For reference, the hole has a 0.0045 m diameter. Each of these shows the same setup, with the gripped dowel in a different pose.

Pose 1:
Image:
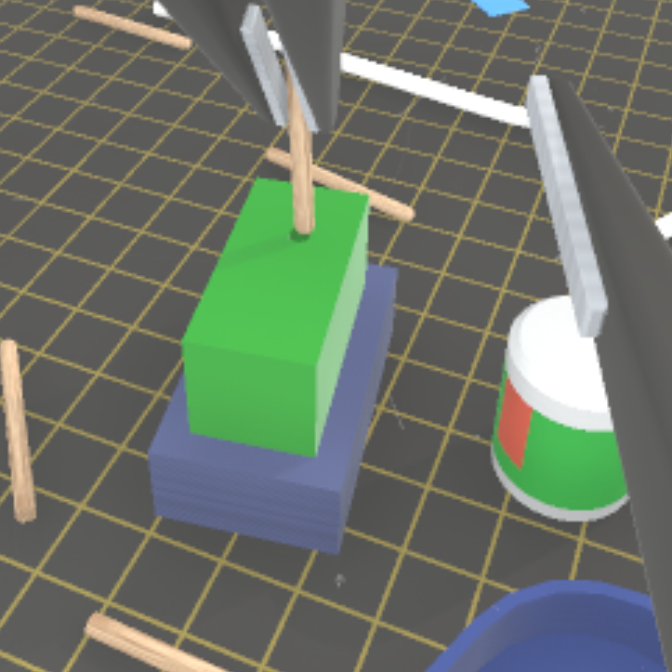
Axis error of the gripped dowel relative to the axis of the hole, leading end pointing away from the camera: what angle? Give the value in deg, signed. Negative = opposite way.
-0.8

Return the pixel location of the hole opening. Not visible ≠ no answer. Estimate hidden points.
(299, 234)

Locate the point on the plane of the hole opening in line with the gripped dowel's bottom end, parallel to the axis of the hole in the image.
(304, 235)

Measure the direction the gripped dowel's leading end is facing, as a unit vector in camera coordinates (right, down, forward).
[0.03, 0.82, 0.56]

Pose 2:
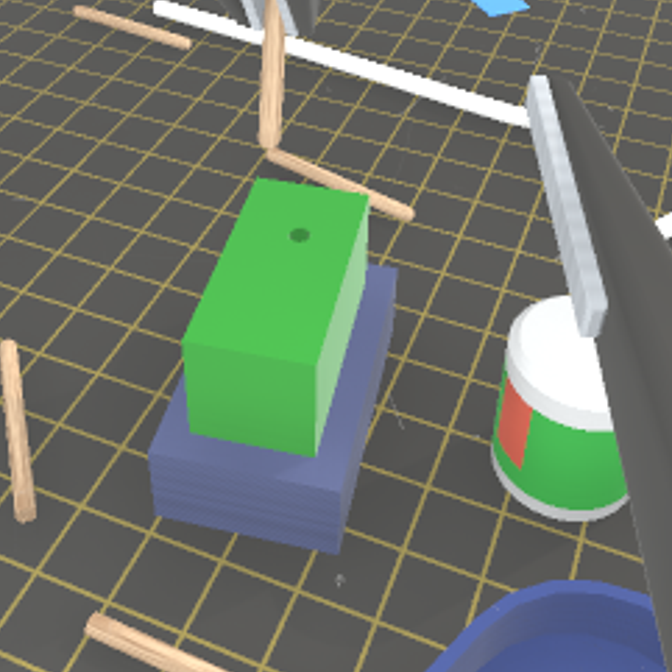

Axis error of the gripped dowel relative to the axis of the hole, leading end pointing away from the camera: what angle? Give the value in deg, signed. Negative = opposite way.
1.6

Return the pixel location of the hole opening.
(299, 234)

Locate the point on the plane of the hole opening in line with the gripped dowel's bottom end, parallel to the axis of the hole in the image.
(270, 238)

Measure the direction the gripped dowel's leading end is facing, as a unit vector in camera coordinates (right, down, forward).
[-0.07, 0.80, 0.60]

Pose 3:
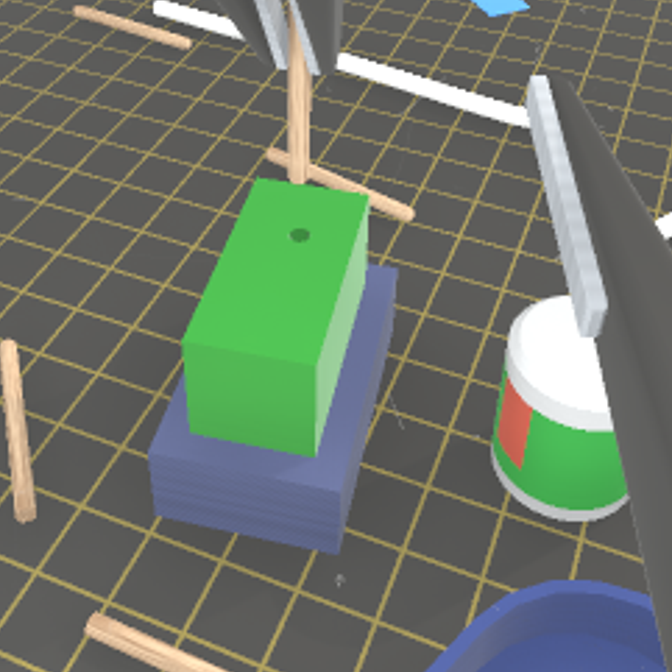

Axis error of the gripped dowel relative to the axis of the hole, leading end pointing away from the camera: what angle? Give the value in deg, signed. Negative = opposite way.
-0.4

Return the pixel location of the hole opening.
(299, 234)

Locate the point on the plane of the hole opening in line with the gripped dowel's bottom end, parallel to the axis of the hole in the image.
(298, 238)

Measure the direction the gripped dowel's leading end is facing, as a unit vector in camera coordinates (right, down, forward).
[-0.01, 0.82, 0.57]
